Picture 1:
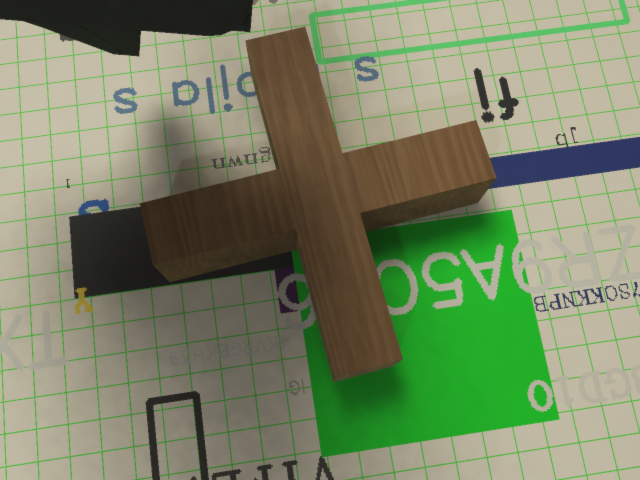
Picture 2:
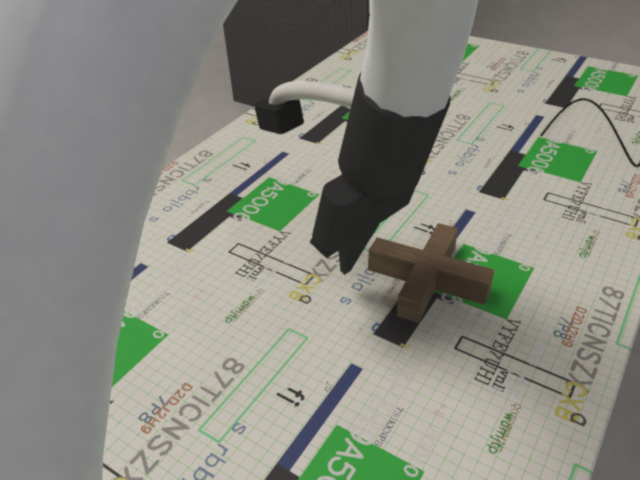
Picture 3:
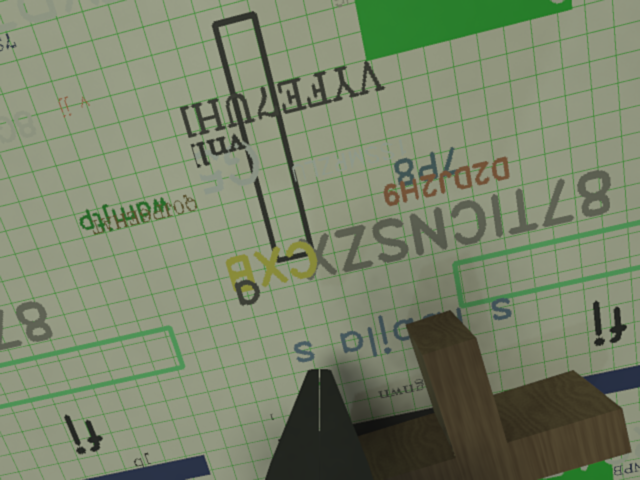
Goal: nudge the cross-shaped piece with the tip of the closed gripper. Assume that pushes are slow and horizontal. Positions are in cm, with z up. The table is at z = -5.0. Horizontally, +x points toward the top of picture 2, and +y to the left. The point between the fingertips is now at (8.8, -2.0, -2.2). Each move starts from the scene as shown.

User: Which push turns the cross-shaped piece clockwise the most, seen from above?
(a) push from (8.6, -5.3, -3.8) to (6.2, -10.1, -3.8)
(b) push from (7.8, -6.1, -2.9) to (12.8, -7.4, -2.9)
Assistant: (b)

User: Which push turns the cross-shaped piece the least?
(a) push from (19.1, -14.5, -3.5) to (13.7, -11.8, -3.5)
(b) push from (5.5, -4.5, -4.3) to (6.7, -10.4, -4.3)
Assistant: (a)

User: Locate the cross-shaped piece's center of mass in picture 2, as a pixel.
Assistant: (428, 269)
